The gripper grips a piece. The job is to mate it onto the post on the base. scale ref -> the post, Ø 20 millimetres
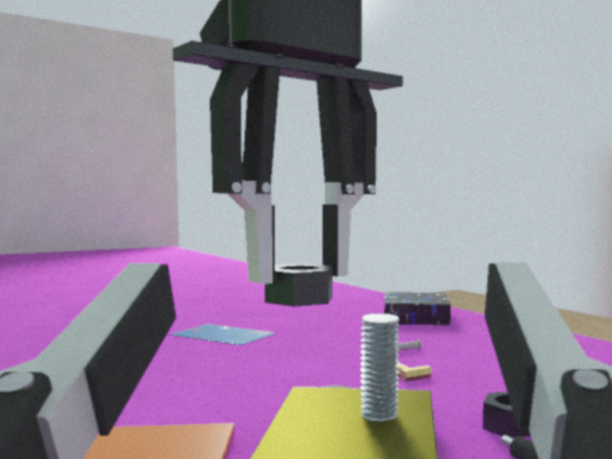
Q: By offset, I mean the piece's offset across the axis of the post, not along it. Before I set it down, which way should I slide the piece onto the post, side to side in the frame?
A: Right
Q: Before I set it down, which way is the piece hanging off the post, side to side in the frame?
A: Left
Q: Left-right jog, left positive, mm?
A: -41.9 mm
